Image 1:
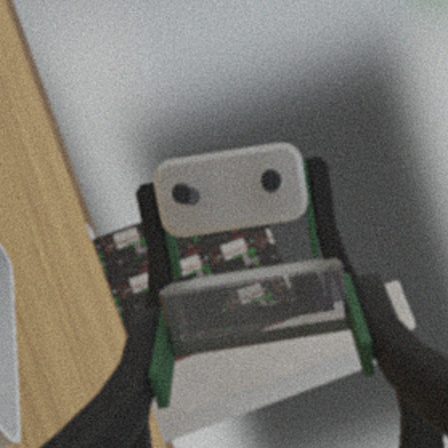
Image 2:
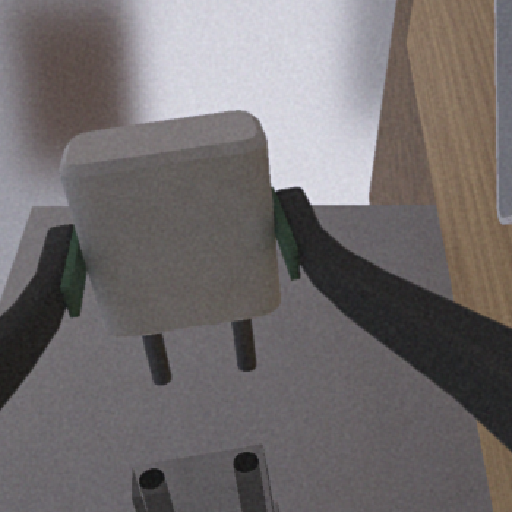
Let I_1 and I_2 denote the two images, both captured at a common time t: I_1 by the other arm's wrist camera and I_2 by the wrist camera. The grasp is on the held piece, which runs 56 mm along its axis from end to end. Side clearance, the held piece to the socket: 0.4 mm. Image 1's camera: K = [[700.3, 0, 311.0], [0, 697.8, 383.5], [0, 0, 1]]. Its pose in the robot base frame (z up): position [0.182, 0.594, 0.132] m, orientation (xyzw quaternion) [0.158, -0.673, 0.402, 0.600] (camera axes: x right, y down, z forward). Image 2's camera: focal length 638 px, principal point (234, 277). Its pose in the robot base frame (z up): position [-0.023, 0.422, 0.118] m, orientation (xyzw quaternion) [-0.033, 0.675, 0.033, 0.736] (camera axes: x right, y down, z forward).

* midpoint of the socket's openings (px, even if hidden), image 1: (260, 287)
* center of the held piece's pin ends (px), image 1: (226, 186)
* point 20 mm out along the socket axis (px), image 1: (262, 276)
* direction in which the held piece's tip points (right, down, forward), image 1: [0.06, 0.23, -0.97]
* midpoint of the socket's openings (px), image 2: (198, 470)
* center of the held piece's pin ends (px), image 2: (205, 373)
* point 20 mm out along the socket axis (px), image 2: (181, 396)
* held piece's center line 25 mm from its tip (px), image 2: (188, 281)
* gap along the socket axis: 0.0063 m
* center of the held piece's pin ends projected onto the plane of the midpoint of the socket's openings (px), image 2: (209, 394)
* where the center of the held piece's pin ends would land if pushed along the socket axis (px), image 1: (224, 185)
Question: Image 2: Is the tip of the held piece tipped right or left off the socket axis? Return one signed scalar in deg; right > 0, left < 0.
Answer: -1
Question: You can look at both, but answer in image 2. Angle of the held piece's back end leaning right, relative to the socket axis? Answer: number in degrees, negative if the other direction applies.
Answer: 1
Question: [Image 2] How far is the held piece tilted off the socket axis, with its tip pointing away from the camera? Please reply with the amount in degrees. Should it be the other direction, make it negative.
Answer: 1
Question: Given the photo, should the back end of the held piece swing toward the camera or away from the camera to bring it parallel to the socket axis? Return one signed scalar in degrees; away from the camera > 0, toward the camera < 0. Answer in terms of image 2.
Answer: 1
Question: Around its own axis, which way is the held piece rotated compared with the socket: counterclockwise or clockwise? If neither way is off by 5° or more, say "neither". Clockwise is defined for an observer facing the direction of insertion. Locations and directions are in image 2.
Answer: neither
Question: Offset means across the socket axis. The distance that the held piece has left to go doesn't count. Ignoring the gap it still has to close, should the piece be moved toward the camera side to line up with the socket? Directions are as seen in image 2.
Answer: Yes
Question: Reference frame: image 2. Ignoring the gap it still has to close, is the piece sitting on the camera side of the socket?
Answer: No
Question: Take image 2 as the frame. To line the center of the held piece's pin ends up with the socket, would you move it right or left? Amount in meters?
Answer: 0.0056 m left
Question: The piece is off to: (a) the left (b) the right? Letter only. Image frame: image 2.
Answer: b
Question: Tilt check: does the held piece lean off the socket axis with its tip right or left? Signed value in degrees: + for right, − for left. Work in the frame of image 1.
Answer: 1
